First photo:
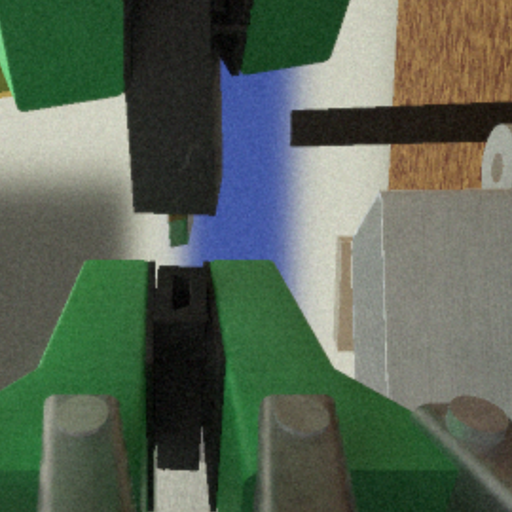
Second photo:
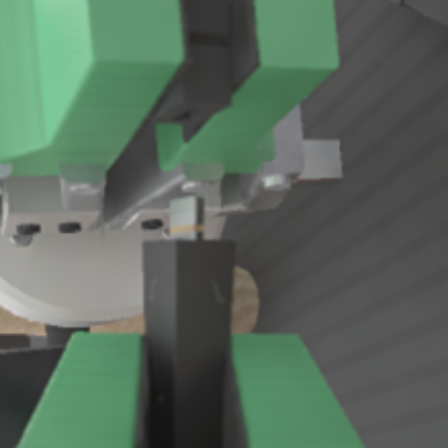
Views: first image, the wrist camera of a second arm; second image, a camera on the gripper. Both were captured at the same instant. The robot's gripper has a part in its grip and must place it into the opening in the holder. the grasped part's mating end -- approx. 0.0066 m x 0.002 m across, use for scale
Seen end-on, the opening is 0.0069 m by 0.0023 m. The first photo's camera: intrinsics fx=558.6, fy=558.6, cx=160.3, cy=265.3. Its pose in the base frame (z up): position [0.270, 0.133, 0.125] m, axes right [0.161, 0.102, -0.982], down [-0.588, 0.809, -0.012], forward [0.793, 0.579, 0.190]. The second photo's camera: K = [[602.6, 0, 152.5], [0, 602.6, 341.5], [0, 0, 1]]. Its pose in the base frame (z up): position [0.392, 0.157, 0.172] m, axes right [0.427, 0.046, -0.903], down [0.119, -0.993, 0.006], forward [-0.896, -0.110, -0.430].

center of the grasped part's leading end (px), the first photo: (182, 232)
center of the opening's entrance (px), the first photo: (181, 292)
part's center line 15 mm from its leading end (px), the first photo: (176, 103)
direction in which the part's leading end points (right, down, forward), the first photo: [0.06, 0.81, 0.59]
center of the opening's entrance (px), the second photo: (189, 114)
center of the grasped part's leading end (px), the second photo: (188, 198)
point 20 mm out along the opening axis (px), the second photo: (194, 278)
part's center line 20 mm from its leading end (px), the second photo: (185, 354)
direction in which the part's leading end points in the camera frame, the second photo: [0.01, -0.99, -0.13]
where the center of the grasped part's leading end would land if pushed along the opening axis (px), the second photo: (185, 117)
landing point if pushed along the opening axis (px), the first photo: (181, 299)
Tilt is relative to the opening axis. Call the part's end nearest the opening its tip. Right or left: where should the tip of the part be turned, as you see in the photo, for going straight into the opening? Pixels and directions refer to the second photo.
left
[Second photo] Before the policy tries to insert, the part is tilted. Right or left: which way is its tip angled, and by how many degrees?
Right, 3 degrees
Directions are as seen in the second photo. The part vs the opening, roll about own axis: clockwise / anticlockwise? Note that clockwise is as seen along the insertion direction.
clockwise
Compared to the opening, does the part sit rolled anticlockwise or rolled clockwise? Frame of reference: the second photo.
clockwise
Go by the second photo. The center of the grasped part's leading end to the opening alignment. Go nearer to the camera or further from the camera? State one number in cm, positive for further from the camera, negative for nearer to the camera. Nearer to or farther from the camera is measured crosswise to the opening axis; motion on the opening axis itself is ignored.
-0.13
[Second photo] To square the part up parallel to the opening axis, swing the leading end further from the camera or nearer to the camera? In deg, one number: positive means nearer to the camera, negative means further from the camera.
1
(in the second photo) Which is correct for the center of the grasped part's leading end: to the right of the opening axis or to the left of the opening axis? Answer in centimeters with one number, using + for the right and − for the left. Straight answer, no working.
-0.05
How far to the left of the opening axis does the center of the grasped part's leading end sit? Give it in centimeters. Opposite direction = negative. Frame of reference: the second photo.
0.05
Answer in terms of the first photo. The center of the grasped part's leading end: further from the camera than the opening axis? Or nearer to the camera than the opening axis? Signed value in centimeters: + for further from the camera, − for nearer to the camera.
-0.14
